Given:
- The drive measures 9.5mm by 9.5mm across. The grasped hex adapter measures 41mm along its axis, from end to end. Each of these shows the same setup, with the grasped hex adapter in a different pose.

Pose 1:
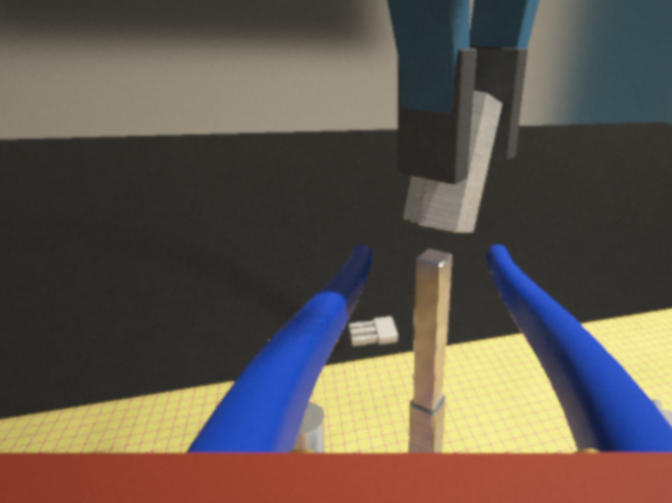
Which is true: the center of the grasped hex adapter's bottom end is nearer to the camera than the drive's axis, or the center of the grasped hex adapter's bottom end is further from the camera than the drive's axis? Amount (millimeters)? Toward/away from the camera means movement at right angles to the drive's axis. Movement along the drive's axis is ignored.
Further, 1 mm
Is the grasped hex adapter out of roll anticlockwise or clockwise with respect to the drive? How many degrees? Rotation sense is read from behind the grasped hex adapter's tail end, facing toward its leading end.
Anticlockwise, 22°
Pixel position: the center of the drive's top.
(434, 255)
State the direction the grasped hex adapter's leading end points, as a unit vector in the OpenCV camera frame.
[-0.20, 0.96, 0.18]

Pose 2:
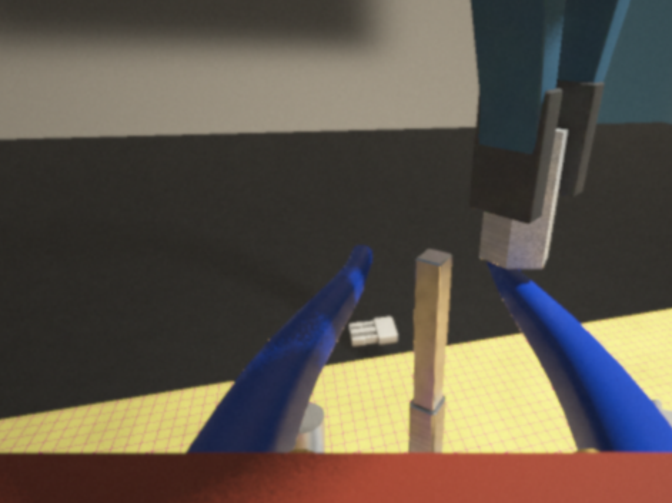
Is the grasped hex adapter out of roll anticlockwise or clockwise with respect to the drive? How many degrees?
Clockwise, 26°
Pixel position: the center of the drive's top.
(434, 255)
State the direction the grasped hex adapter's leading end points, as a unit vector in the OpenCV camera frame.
[-0.06, 0.94, 0.34]

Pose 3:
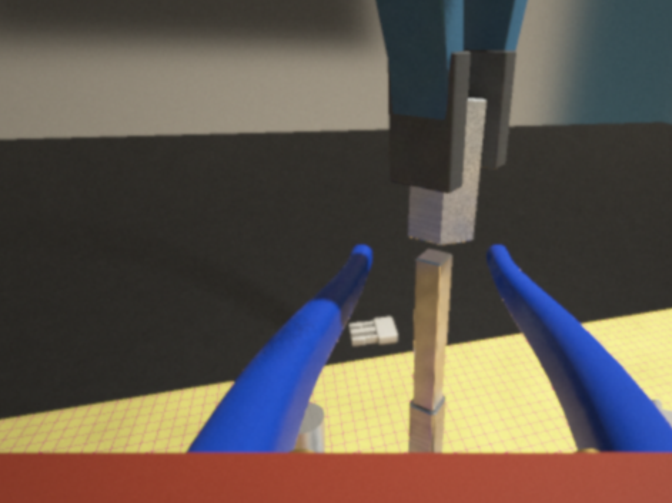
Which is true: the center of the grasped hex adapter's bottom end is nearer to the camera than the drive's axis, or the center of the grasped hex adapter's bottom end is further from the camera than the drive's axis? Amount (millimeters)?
Nearer, 1 mm
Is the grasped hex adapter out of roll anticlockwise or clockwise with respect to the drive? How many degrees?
Clockwise, 6°
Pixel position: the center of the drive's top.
(434, 255)
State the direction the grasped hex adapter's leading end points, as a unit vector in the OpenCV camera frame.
[-0.05, 0.92, 0.39]

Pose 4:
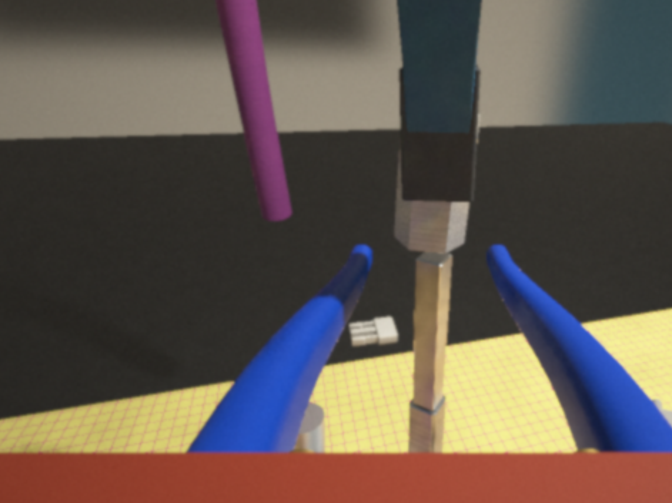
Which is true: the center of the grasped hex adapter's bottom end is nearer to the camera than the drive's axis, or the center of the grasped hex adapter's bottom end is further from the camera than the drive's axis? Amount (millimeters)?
Further, 1 mm
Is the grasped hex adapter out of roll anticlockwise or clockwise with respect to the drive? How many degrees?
Anticlockwise, 23°
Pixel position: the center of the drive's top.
(434, 255)
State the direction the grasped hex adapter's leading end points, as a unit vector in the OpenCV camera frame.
[-0.08, 0.91, 0.42]

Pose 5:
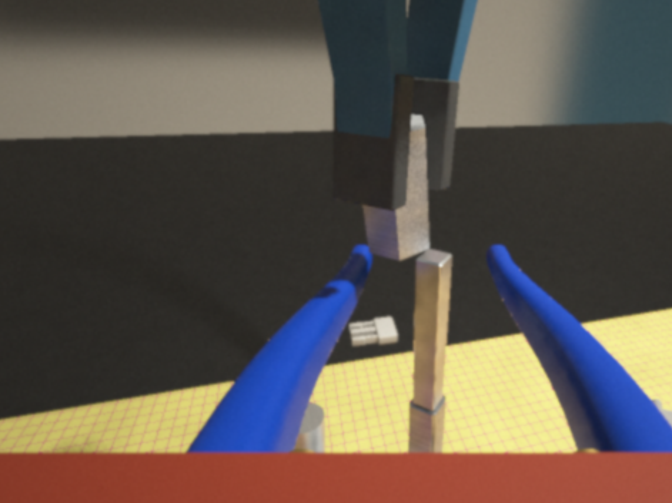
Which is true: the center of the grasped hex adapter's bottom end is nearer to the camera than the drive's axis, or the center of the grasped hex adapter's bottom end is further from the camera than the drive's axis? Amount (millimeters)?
Further, 6 mm
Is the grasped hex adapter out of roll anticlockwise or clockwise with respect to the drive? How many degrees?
Anticlockwise, 1°
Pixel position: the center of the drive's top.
(434, 255)
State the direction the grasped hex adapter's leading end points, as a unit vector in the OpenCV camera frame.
[0.04, 0.82, 0.57]
